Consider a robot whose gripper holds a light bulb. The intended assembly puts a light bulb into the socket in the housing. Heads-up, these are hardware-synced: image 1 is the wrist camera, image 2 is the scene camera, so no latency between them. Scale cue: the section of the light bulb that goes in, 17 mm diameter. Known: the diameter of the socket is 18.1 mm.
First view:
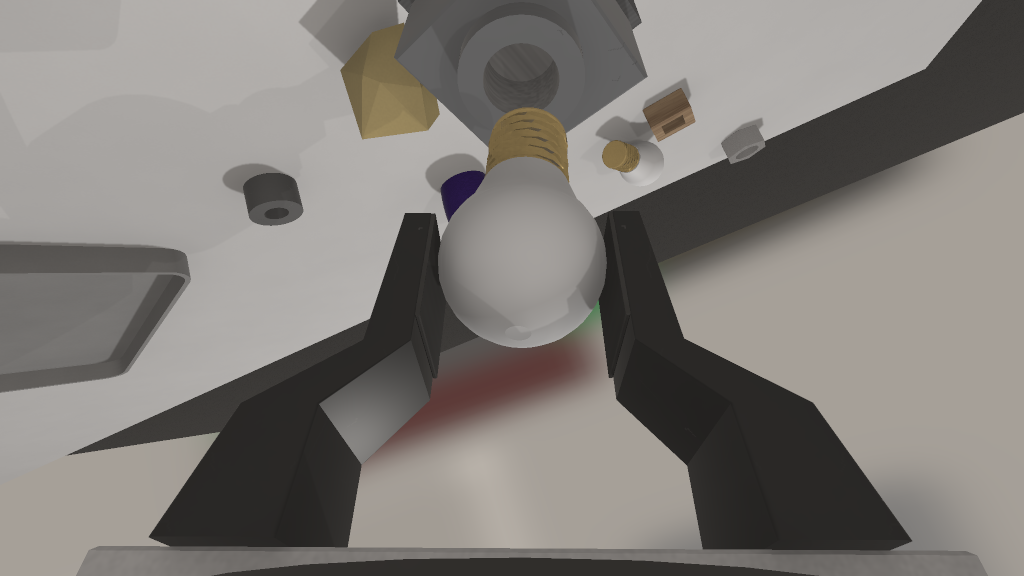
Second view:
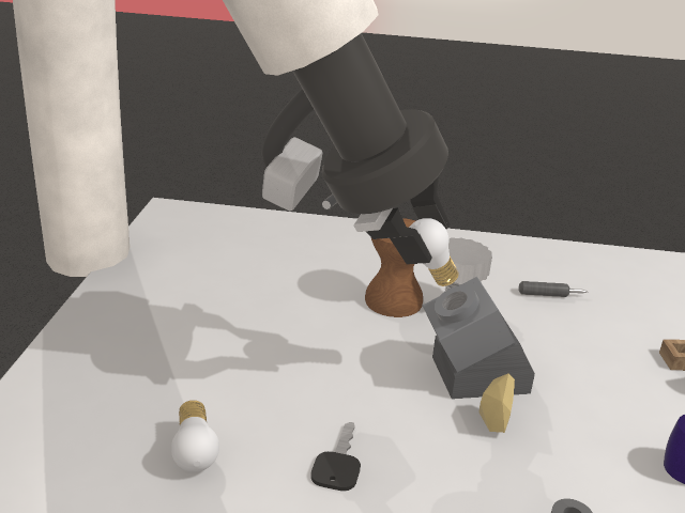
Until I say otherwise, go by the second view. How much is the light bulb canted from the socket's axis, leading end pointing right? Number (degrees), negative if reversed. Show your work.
Leading end at (447, 277)
30 mm back along its center line: (429, 246)
If it were straight, that would be at (430, 244)
The difference has a component of 0.8 px left
At about 1.54 px/mm, that's 0.8 / 1.54 = 0.5 mm
Its rear end leans asin(0.5 / 30) = 1° that way, so its leading end points right
Final answer: 1
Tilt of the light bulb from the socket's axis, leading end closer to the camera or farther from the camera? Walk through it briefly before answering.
If it were straight, the light bulb would be seen about 55° from end-on
It's seen about 52° from end-on
Its rear end leans 55 - 52 = 3° closer to the camera, so its leading end points farther from the camera
Final answer: farther
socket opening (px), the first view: (521, 81)
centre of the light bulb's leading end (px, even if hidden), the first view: (528, 140)
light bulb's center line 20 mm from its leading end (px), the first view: (525, 203)
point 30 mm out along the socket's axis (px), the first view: (521, 159)
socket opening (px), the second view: (454, 300)
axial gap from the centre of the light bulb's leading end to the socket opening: 19.8 mm
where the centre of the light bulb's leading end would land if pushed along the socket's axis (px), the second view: (458, 298)
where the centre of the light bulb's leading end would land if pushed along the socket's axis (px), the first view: (527, 92)
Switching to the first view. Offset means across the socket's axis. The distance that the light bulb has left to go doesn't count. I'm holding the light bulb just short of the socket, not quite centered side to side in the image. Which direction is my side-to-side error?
Rightward.
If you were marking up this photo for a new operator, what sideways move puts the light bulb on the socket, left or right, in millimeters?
Left, 1.5 mm
